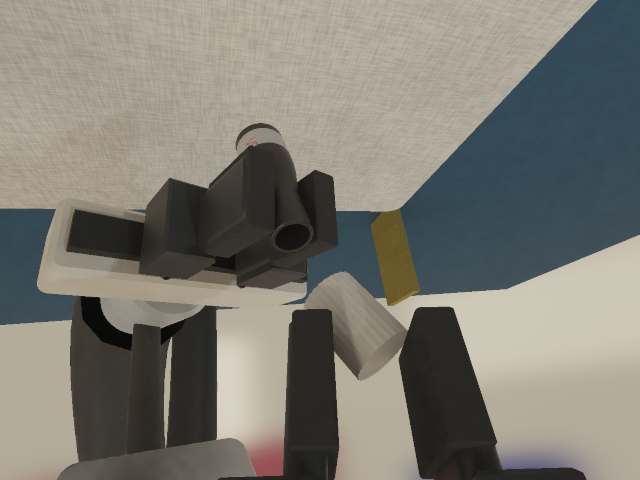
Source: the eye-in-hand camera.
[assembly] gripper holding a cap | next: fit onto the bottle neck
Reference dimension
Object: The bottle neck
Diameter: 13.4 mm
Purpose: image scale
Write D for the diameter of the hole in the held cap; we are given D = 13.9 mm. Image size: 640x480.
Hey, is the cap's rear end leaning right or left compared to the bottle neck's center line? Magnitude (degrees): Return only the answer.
right, 20°

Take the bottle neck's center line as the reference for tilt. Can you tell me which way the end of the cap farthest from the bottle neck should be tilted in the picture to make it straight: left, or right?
Left

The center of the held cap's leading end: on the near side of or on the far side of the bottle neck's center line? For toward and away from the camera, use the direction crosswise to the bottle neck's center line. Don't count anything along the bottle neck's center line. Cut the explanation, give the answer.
far side

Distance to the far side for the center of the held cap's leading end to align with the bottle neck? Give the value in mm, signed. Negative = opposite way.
-6.9

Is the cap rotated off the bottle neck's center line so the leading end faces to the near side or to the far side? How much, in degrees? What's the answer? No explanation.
near side, 5°

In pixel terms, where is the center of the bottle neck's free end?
x=292, y=237

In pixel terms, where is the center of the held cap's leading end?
x=327, y=295

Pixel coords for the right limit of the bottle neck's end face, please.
x=313, y=229

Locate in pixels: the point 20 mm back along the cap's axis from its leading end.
x=376, y=347

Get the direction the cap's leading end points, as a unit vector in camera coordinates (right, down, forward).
[-0.61, -0.58, 0.53]

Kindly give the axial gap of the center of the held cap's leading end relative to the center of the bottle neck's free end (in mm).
19.3 mm

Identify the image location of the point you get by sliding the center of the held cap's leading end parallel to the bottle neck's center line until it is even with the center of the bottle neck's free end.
x=308, y=247

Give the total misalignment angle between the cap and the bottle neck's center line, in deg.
20°
